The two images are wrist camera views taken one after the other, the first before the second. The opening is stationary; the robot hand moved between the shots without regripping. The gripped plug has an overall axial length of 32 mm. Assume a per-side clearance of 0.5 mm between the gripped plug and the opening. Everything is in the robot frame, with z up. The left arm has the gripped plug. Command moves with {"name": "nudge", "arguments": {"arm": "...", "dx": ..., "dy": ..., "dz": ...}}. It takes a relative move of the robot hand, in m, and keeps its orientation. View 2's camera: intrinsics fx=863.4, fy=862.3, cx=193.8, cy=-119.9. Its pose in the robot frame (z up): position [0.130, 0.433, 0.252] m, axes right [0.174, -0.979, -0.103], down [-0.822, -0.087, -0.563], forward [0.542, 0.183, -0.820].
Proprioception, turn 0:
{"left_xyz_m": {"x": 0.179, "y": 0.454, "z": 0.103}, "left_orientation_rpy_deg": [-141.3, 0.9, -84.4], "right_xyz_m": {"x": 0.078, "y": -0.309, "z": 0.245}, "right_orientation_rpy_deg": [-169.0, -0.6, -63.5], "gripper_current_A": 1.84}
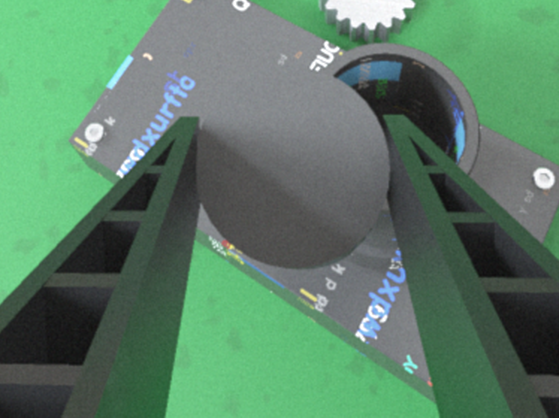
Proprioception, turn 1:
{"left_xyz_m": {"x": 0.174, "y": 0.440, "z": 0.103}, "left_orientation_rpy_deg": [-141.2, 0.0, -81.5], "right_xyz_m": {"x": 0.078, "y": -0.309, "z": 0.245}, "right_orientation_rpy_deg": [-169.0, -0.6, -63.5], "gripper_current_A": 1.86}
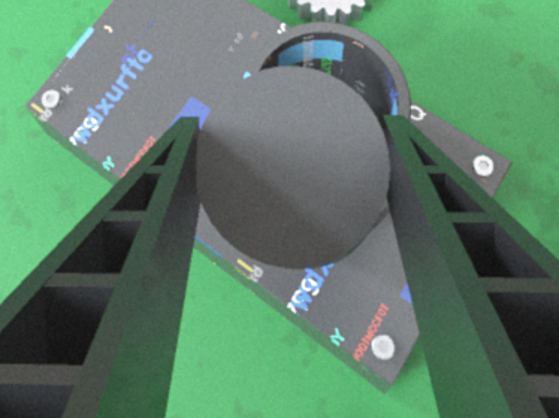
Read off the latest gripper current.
1.86 A
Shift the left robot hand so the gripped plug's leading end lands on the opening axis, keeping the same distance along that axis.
{"name": "nudge", "arguments": {"arm": "left", "dx": 0.022, "dy": -0.002, "dz": 0.000}}
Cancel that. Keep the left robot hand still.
{"name": "nudge", "arguments": {"arm": "left", "dx": 0.000, "dy": 0.000, "dz": 0.000}}
